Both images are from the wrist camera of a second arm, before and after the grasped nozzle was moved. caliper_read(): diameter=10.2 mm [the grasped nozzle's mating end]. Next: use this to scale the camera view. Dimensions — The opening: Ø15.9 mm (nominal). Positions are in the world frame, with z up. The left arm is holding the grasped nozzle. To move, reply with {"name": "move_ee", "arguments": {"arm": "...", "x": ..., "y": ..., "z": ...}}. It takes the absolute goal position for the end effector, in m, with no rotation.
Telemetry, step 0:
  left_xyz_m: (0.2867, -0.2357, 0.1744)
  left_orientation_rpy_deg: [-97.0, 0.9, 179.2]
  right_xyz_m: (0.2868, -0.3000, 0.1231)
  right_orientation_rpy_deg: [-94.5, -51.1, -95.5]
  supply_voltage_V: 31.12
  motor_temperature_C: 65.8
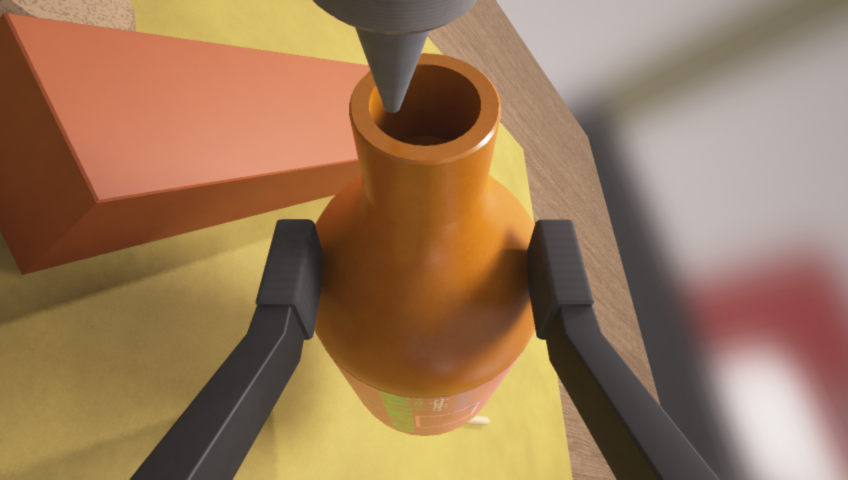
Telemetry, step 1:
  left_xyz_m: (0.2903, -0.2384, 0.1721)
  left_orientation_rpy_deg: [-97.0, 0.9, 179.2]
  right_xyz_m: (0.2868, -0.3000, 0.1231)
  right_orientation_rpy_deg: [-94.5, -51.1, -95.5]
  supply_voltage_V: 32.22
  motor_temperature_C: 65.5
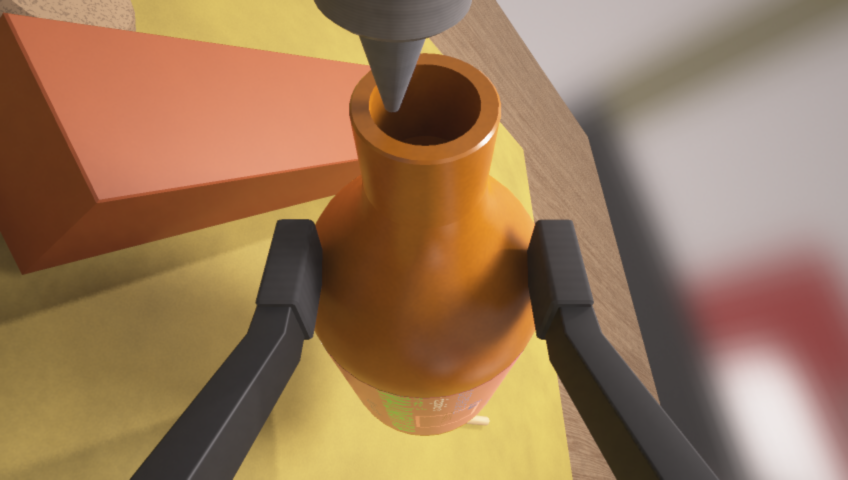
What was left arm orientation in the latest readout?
[-97.0, 0.9, 179.2]
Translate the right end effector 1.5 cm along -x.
{"name": "move_ee", "arguments": {"arm": "right", "x": 0.2718, "y": -0.3000, "z": 0.1231}}
